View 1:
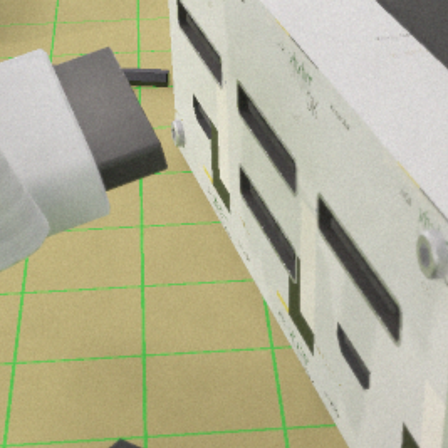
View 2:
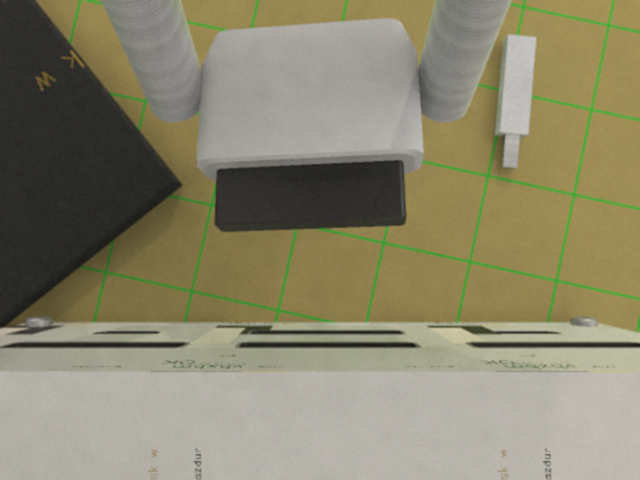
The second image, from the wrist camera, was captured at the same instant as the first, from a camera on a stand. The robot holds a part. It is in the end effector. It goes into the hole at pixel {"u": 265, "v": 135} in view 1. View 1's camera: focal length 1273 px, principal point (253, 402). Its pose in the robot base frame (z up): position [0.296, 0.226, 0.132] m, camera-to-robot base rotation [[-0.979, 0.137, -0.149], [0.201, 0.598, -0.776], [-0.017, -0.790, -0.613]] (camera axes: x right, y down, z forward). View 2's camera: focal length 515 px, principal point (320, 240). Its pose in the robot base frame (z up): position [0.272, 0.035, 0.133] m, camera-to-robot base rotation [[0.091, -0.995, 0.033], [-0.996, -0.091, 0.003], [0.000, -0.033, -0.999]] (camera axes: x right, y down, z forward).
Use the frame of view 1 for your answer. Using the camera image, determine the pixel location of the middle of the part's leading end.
(137, 104)

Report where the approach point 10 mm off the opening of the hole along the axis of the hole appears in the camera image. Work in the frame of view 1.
(208, 144)

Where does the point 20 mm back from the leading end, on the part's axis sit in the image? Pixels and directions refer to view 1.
(18, 147)

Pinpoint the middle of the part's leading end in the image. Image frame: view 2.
(309, 225)

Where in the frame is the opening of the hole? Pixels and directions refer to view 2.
(327, 345)

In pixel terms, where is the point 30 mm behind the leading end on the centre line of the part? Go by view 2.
(309, 69)

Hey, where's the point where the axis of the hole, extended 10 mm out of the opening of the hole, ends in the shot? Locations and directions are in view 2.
(327, 292)

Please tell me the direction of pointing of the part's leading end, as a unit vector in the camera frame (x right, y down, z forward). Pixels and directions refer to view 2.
[0.01, 0.97, -0.24]

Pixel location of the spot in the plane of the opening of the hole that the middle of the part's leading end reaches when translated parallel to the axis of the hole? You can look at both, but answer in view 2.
(309, 355)

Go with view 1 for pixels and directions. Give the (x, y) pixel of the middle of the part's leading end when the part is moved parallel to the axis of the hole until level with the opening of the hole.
(270, 85)

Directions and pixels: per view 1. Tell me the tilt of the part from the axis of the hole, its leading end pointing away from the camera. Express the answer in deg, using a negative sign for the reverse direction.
-4.9

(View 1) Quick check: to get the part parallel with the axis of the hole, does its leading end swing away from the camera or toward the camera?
Away

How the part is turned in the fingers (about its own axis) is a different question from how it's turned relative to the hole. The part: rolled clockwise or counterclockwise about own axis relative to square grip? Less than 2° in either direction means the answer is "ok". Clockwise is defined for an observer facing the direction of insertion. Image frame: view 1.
Clockwise

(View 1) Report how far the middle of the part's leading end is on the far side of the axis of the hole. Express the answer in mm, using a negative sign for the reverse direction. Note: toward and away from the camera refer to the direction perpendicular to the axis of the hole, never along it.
-7.4

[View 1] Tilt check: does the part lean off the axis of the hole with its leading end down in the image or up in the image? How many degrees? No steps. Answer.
Up, 11.2°

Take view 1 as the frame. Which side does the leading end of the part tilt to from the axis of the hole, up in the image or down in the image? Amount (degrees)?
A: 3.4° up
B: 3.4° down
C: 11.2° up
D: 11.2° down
C

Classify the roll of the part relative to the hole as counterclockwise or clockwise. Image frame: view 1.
Clockwise

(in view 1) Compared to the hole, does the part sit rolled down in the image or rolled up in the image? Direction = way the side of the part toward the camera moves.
Down

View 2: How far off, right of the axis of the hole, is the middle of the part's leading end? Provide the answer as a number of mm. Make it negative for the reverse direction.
-3.2

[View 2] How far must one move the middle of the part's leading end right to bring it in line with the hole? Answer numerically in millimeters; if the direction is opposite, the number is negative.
3.2

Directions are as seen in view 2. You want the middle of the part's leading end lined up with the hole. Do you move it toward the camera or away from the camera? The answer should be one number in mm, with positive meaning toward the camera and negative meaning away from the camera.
-10.3

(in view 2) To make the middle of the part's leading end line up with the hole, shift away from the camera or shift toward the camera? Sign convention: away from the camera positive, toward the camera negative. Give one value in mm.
10.3
